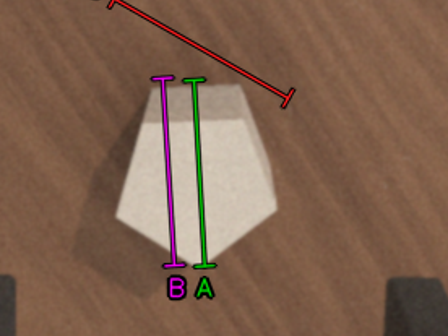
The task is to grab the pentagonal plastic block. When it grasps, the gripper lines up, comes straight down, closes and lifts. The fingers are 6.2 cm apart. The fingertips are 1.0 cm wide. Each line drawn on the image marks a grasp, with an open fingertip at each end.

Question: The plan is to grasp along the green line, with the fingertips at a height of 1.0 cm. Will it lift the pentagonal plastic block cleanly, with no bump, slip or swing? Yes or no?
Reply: Yes
